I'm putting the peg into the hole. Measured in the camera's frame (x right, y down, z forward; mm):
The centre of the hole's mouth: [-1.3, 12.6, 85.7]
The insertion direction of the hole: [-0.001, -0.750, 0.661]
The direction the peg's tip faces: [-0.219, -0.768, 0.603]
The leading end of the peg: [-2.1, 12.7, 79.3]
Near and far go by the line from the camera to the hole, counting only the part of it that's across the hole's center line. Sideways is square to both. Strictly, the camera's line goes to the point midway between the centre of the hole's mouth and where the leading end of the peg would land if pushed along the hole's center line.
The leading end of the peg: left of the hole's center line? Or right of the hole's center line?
left

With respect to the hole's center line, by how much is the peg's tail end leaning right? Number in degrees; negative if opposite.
13

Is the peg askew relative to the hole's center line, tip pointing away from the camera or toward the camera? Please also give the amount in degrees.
toward, 3 degrees

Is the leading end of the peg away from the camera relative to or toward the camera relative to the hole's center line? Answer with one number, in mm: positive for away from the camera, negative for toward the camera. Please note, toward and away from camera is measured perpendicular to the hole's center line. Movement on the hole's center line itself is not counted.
-5
